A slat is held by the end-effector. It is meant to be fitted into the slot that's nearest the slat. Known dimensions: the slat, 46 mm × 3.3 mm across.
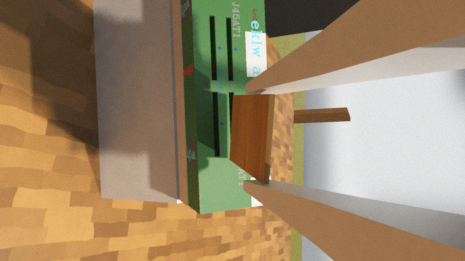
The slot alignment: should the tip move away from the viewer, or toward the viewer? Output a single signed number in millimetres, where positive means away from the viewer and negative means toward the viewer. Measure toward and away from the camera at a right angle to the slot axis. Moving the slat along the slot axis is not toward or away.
3.3
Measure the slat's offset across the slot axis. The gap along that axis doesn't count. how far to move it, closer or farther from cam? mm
farther, 3.3 mm
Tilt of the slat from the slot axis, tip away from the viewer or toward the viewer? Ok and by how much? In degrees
away, 9°
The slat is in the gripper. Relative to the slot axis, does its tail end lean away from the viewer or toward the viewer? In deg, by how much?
toward, 9°
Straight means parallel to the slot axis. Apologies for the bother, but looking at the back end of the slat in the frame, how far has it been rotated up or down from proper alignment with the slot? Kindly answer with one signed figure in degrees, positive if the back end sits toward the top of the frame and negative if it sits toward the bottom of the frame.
-6°
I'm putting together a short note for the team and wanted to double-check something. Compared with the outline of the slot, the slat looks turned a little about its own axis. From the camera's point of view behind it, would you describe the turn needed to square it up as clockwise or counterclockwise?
Counterclockwise
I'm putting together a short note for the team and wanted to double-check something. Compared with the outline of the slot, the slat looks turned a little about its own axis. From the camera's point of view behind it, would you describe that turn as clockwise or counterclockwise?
Clockwise
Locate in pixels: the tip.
[233, 127]
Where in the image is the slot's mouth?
[232, 123]
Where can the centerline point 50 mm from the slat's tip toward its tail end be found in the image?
[256, 135]
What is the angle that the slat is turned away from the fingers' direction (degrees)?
15°
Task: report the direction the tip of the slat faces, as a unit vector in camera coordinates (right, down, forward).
[-0.26, -0.10, 0.96]
